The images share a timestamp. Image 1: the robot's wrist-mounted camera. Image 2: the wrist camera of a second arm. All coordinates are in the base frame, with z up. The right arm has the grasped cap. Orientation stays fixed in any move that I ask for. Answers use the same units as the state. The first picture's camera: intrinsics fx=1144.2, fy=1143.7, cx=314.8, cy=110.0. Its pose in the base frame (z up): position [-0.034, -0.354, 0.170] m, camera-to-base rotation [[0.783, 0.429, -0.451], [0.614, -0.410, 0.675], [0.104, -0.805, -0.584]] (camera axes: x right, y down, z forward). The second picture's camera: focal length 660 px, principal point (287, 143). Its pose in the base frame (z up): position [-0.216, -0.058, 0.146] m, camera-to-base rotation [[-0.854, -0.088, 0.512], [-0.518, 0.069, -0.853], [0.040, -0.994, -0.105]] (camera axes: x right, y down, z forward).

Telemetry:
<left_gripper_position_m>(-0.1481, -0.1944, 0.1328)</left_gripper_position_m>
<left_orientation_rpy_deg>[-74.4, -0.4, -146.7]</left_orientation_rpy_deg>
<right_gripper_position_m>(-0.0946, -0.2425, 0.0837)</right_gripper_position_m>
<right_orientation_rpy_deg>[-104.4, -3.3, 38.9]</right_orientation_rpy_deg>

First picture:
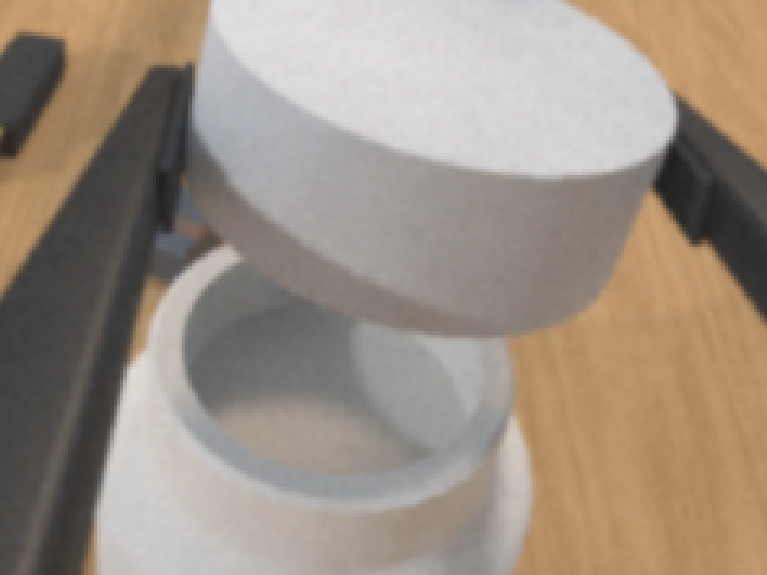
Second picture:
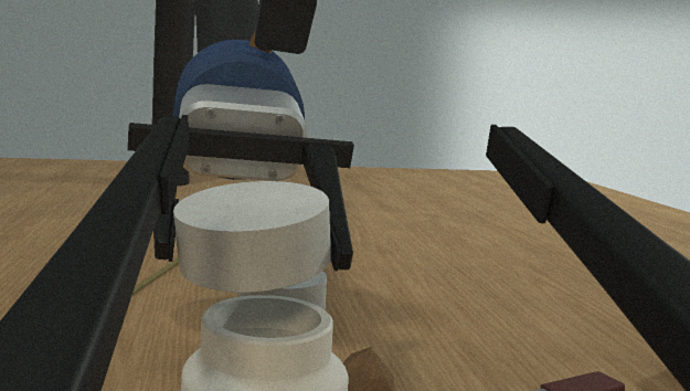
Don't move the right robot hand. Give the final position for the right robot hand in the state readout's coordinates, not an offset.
(-0.0946, -0.2425, 0.0837)
